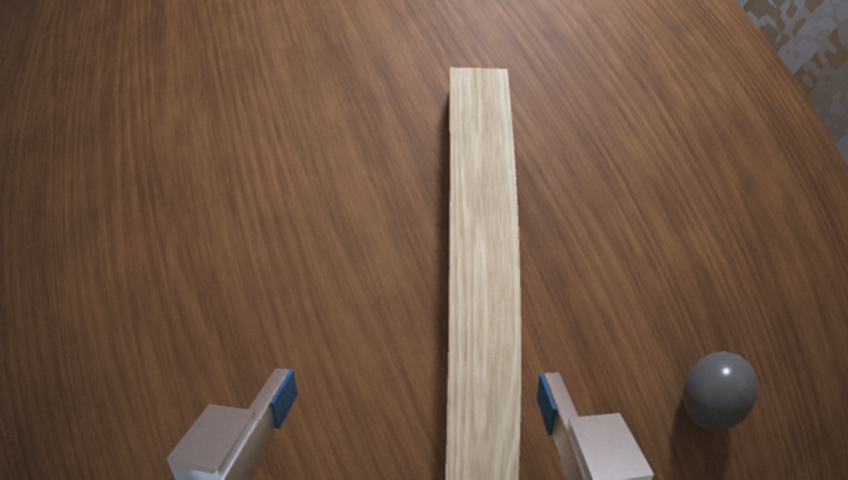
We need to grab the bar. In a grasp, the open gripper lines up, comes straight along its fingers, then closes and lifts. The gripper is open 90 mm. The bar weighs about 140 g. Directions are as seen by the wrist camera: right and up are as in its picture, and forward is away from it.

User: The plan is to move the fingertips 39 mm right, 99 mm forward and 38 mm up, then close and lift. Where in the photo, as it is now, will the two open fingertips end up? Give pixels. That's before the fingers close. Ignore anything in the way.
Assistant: (408, 266) and (560, 265)

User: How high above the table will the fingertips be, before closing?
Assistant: 10 mm

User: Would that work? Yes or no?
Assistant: Yes

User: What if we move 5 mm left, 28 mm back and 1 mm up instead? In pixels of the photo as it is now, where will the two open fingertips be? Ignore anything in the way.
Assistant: (258, 405) and (545, 413)

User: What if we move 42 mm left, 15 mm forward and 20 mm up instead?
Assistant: (211, 319) and (422, 327)

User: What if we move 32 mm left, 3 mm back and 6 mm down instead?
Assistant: (219, 392) and (451, 407)

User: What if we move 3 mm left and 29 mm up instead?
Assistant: (283, 308) and (531, 310)
